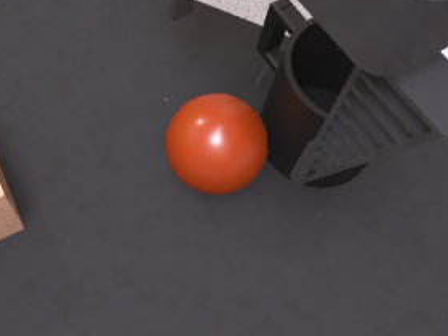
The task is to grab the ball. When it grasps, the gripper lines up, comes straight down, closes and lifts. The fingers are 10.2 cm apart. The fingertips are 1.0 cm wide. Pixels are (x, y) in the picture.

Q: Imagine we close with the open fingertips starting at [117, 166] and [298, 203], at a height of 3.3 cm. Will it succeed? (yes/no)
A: no
